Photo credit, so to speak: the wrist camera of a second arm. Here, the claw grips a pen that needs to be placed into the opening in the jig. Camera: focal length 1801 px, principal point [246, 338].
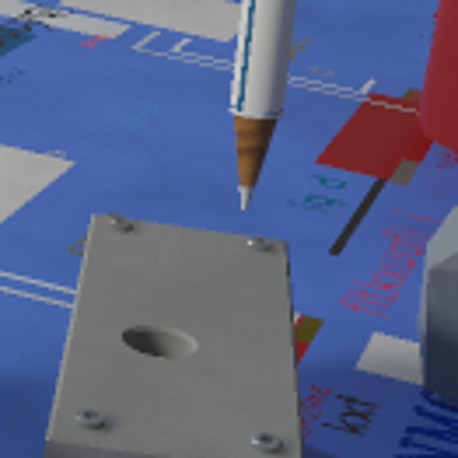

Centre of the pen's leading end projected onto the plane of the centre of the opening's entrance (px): [218, 368]
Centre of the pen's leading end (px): [244, 209]
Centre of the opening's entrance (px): [160, 341]
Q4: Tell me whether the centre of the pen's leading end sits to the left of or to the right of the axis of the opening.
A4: Right
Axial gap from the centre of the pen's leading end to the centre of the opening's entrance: 26 mm
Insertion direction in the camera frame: [-0.15, 0.90, 0.40]
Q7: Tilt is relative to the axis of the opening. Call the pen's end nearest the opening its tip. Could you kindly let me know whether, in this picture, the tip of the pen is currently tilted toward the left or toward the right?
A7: The tip is tilted toward the right.
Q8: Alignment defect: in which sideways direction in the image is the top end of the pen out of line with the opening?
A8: Left
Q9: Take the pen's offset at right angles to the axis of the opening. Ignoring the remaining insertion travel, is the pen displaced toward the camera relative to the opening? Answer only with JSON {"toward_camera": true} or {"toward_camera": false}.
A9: {"toward_camera": true}
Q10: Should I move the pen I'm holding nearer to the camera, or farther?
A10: I should move it farther.
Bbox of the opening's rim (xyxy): [126, 326, 193, 355]
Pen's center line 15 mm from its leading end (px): [257, 106]
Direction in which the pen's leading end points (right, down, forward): [-0.12, 0.96, 0.27]
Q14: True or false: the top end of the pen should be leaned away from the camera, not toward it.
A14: False
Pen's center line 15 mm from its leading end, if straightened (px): [260, 110]
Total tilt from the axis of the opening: 8°
